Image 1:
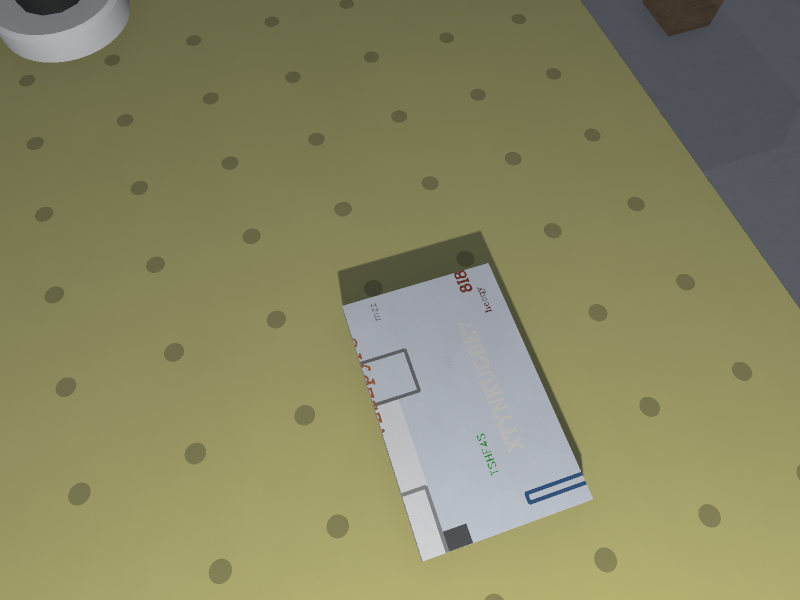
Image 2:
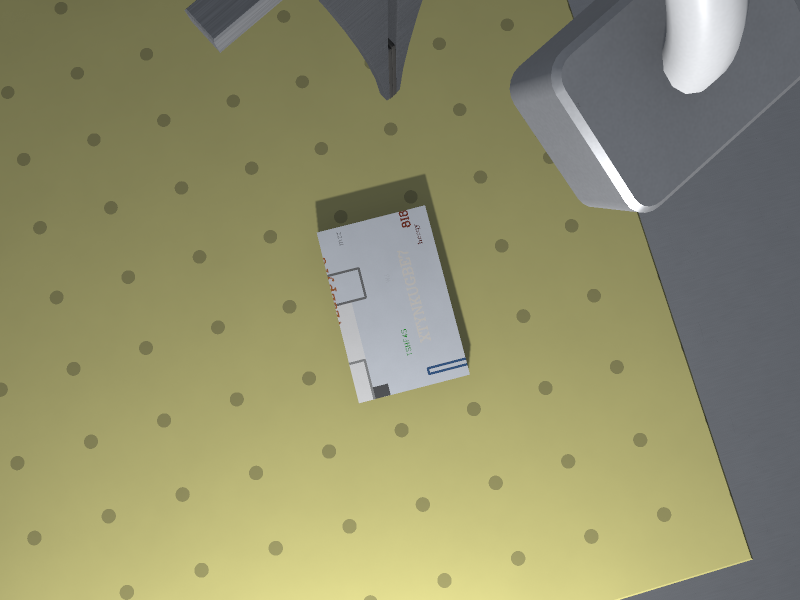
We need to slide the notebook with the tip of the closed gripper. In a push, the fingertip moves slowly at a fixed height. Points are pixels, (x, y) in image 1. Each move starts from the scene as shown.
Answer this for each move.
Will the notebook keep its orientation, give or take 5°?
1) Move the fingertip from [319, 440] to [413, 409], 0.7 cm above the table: Yes.
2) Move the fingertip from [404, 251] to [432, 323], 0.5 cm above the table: Yes.
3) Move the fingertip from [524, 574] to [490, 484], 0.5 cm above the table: Yes.
